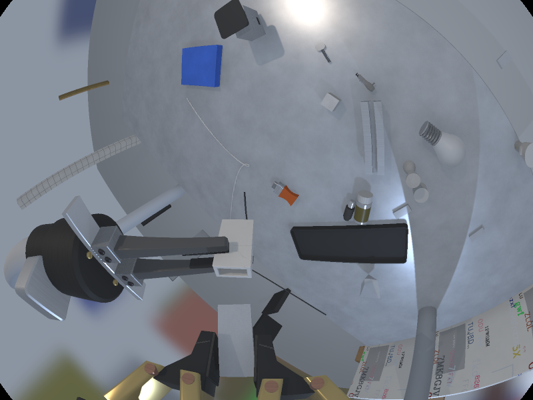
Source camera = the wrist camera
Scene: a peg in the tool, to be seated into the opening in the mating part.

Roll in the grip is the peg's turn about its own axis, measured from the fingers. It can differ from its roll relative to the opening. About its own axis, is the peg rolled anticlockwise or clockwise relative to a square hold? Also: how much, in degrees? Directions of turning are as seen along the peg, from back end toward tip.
0°
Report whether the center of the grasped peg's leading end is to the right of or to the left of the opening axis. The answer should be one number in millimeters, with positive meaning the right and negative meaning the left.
3
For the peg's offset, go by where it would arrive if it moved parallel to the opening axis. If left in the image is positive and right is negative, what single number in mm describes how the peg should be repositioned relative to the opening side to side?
+3 mm
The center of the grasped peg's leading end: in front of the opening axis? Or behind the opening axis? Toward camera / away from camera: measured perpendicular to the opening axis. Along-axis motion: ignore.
In front
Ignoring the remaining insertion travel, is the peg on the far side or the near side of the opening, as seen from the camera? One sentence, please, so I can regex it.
It is on the near side.
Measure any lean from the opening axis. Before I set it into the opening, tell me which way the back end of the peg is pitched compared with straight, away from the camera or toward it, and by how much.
Away from the camera by 10°
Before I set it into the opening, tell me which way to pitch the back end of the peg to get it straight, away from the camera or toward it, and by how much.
Toward the camera by 10°
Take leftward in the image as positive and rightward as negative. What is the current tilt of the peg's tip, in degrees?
7°
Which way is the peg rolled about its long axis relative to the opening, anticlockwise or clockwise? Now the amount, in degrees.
0°
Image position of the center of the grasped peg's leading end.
[234, 305]
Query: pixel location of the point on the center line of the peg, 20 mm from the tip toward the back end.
[236, 348]
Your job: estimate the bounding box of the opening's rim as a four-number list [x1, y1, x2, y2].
[217, 268, 247, 276]
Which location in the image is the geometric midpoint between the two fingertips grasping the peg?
[237, 342]
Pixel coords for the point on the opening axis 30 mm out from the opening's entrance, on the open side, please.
[226, 322]
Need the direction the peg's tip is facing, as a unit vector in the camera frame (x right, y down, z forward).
[-0.08, -0.75, 0.65]
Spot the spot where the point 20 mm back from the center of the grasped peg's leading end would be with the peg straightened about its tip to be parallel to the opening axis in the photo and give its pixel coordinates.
[231, 347]
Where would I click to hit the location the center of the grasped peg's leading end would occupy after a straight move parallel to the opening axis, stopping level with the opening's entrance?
[239, 261]
